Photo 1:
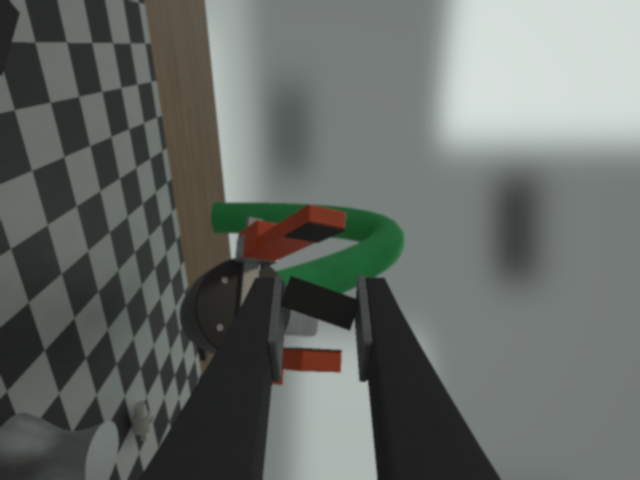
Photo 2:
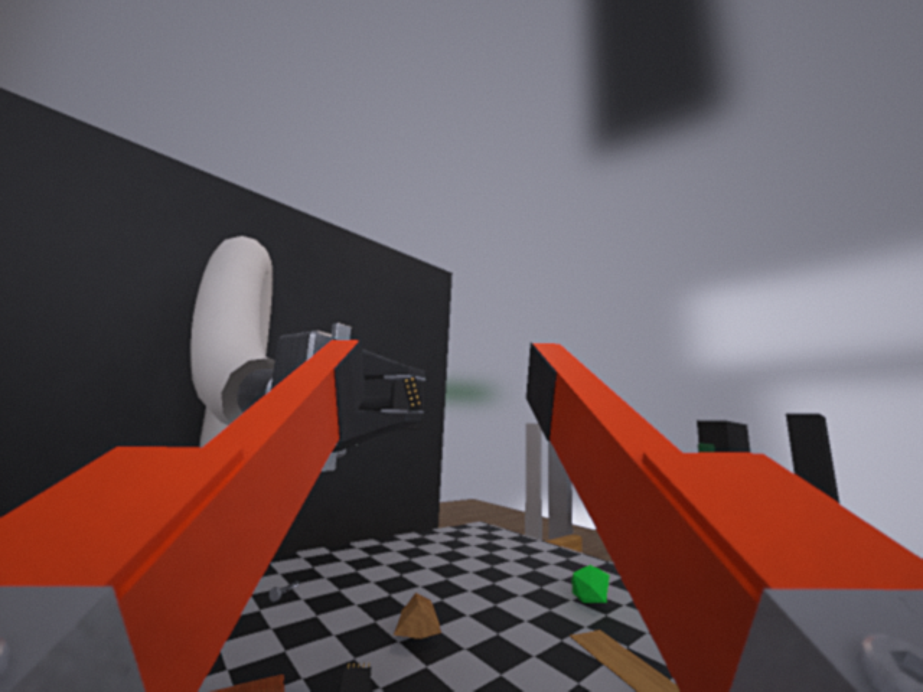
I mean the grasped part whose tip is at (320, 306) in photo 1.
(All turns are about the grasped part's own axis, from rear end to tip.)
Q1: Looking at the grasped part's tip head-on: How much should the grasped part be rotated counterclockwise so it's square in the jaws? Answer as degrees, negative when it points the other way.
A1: -19
